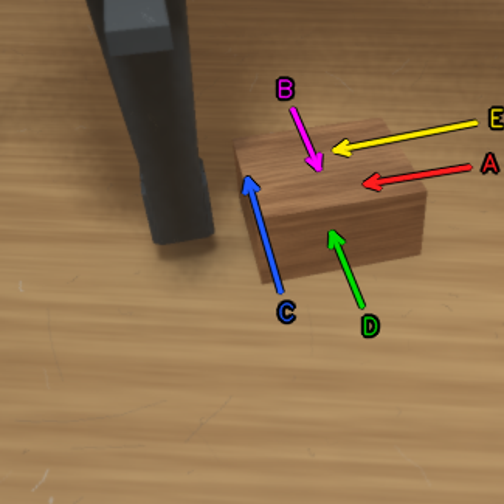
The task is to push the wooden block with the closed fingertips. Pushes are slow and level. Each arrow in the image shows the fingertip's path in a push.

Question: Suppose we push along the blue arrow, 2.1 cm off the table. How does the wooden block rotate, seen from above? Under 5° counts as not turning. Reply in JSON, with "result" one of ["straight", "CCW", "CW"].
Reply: {"result": "CW"}
